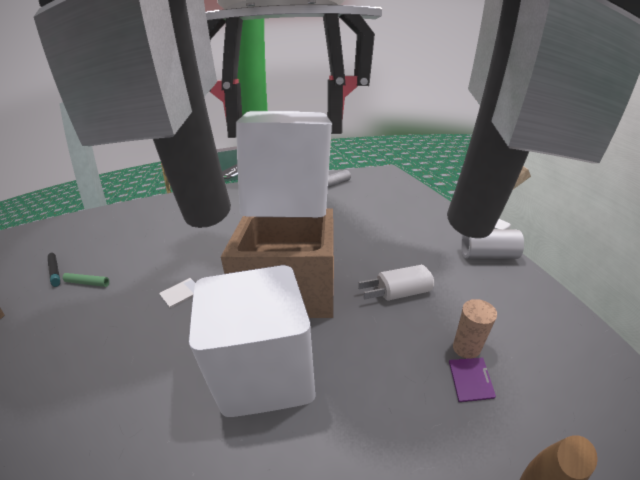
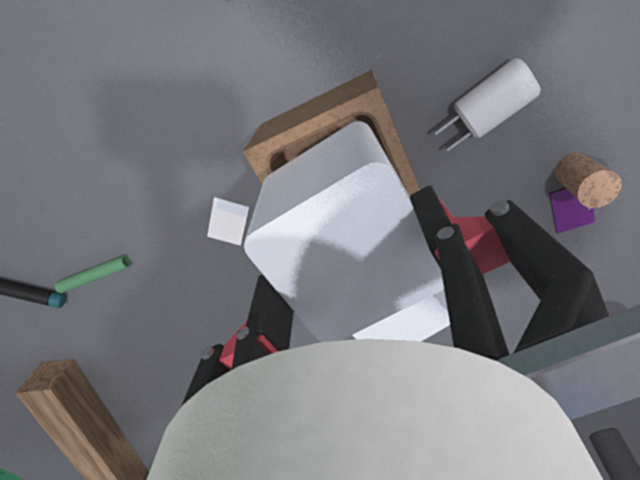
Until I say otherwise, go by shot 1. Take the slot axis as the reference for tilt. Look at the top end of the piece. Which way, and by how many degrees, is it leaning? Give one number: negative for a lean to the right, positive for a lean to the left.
-5°
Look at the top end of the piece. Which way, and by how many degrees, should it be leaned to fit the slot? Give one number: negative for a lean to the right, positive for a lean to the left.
+5°
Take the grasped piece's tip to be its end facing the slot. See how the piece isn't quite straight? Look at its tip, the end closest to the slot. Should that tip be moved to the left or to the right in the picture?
Right
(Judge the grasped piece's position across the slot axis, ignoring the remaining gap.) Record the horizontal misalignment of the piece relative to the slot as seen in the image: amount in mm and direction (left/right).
2.6 mm right
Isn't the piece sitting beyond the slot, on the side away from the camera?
Yes
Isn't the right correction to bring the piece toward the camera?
Yes
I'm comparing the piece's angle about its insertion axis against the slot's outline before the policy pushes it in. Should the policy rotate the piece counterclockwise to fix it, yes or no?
No.
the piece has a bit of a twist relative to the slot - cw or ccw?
ccw
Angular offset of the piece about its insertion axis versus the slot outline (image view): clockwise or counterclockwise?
counterclockwise
